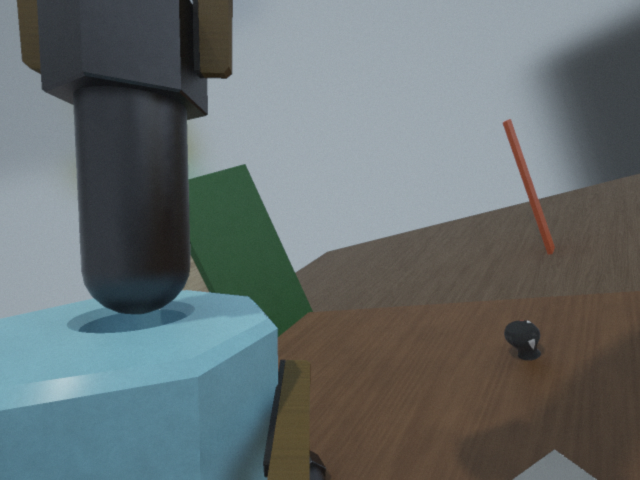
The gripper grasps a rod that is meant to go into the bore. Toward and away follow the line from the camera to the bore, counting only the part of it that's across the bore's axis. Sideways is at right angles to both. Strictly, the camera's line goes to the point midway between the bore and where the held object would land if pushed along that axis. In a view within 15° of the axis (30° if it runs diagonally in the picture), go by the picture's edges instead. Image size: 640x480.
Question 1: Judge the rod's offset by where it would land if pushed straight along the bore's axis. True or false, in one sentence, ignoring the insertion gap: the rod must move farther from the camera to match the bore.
True, it must move farther from the camera.
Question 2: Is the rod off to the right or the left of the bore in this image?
The right
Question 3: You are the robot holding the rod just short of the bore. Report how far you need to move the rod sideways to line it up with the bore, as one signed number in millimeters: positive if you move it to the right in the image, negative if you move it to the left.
-1 mm
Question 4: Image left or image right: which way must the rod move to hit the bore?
Image left
